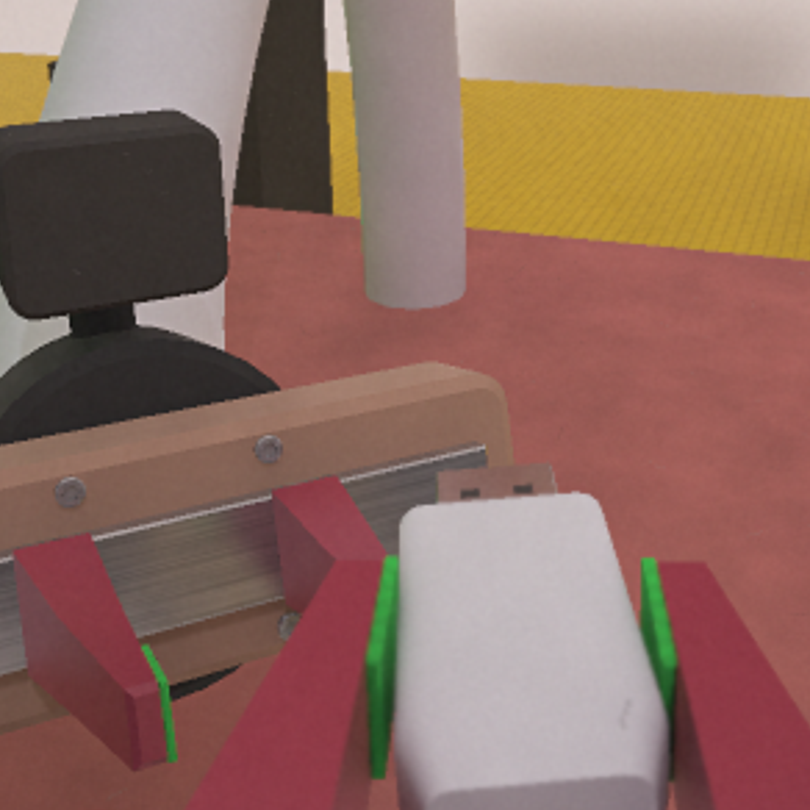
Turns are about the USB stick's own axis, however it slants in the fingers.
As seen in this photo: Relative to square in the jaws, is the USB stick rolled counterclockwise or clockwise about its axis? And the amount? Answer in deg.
counterclockwise, 3 deg
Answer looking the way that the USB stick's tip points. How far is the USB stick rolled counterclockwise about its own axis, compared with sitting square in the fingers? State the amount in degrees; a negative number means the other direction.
3
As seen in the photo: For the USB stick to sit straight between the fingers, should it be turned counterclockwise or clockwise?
clockwise
